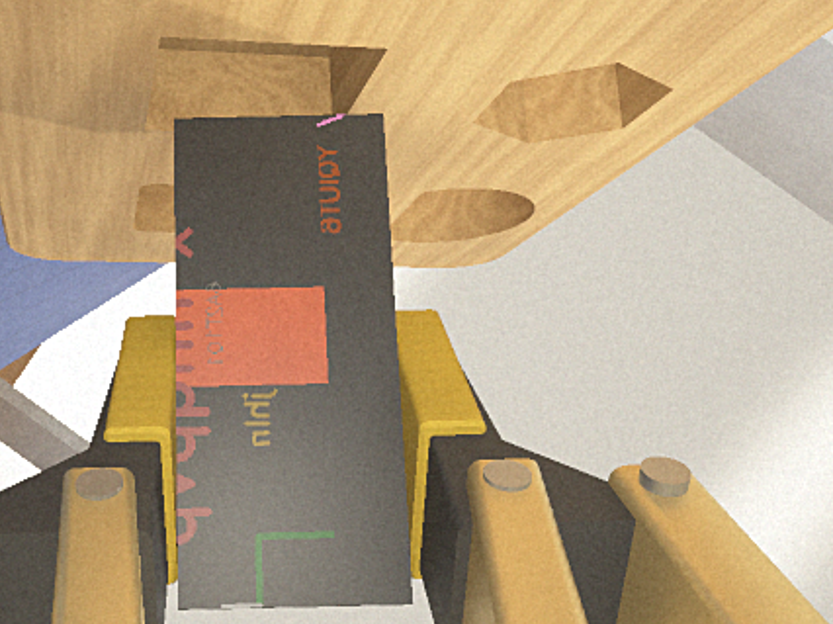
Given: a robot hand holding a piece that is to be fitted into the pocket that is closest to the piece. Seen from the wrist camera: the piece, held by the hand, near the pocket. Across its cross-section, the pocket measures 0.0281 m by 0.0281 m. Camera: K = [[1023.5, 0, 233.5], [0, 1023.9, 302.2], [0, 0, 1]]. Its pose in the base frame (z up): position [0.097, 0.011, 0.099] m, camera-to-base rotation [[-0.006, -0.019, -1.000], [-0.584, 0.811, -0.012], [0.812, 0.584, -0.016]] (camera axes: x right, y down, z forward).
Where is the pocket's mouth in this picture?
(256,92)
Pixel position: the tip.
(274,154)
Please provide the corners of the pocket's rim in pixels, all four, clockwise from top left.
(160,36), (388,48), (333,137), (144,129)
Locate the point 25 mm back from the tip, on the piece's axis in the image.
(280,330)
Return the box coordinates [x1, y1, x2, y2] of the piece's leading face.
[173, 113, 383, 189]
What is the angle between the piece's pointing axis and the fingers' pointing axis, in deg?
50
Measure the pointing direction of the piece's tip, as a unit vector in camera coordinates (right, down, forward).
[-0.02, -0.97, 0.23]
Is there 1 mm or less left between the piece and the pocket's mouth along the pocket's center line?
no
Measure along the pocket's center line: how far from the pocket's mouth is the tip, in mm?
6.2 mm
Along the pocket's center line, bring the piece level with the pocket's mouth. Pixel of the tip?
(273,113)
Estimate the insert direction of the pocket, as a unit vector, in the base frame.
[-0.21, -0.78, -0.59]
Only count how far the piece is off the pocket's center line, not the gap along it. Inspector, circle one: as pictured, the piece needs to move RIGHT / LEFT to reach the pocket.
Left
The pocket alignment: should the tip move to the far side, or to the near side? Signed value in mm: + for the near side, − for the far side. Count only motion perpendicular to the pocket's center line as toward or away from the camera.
7.0
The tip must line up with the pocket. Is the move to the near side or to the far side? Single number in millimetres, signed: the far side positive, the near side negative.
-7.0
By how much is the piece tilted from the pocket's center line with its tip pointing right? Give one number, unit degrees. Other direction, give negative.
0
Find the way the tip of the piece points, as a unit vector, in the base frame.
[-0.21, -0.78, -0.59]
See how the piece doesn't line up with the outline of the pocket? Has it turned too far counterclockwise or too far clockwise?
counterclockwise
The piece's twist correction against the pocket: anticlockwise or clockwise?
The twist correction is clockwise.
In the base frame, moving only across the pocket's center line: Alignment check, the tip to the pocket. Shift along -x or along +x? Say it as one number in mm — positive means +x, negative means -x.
6.7
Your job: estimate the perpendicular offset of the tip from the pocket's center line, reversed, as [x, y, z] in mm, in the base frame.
[6.7, 0.3, -2.9]
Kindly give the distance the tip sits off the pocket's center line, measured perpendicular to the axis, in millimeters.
7.3
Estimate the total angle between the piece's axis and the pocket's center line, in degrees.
0
